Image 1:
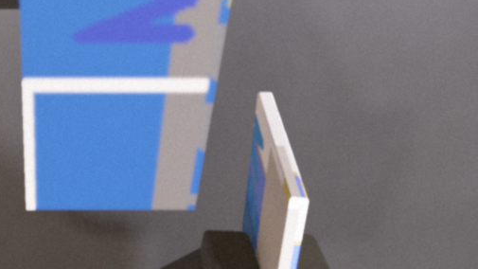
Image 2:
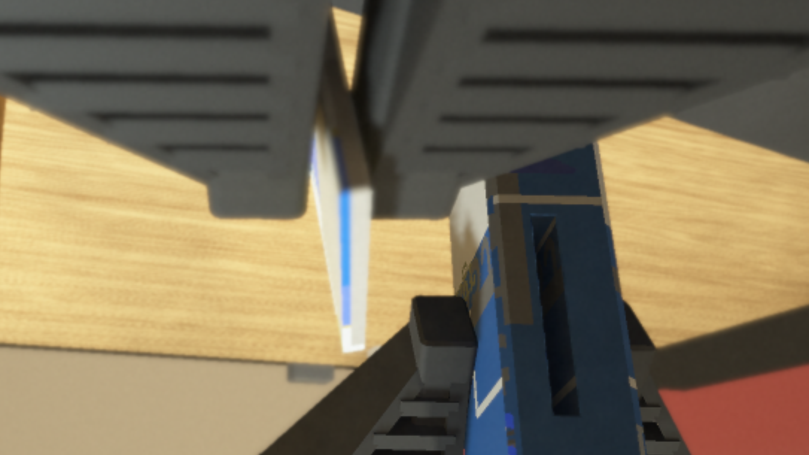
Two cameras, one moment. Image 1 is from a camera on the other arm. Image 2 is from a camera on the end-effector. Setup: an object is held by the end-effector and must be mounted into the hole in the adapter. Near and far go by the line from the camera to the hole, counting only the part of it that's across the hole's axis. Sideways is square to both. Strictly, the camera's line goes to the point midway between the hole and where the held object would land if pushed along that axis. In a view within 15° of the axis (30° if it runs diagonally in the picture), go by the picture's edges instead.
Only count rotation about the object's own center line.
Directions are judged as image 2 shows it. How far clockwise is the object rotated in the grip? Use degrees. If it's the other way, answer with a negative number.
-8
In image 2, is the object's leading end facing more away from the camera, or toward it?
Away
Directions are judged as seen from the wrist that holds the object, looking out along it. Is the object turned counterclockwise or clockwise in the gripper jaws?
Counterclockwise
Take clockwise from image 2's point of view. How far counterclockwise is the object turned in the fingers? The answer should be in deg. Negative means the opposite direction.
8
